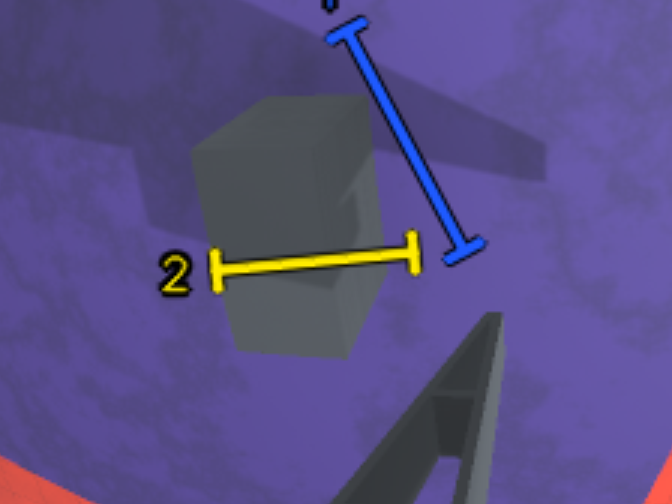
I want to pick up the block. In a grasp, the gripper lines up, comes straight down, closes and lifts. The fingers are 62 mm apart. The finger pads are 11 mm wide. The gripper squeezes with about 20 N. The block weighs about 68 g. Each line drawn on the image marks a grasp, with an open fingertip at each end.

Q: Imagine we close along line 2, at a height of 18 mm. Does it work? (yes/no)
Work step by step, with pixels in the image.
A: Open fingertips: (216, 270) and (413, 252)
Way in: clear.
The fingers overlap it by 27 mm from their tips.
Width at the pads: 32 mm
Once gripped, the pads press on it about 5° from head-on.
Weight: about 68 g
Center of mass: (300, 220), 15 mm horizontally from the middle of where it's gripped
The pads can hold that.
Answer: yes
